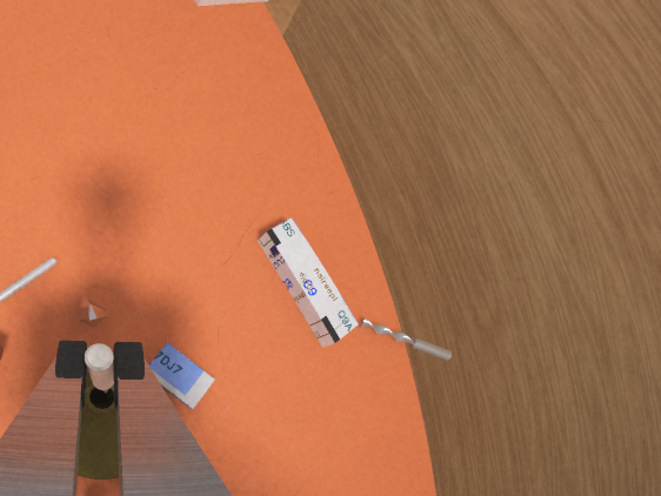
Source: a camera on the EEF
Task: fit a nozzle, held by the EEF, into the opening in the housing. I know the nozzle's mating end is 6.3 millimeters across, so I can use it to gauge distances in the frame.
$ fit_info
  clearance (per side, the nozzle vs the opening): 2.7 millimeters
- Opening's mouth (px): (102, 396)
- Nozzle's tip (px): (105, 391)
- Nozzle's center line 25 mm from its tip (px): (104, 383)
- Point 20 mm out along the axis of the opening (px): (106, 395)

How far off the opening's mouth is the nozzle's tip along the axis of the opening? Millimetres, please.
Can't tell exactly from nearly end-on: probably 0 to 10 mm. A side view would settle it.
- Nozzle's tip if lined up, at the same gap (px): (103, 396)
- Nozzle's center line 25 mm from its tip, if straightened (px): (111, 389)
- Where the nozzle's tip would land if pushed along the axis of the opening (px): (104, 392)

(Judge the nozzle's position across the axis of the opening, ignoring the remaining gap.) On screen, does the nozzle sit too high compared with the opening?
Yes

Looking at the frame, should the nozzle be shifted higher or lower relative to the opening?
Lower

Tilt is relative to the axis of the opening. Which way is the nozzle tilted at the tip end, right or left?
Right

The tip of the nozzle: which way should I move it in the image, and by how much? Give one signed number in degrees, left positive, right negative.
7°

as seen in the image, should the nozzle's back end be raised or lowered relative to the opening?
it should be lowered.
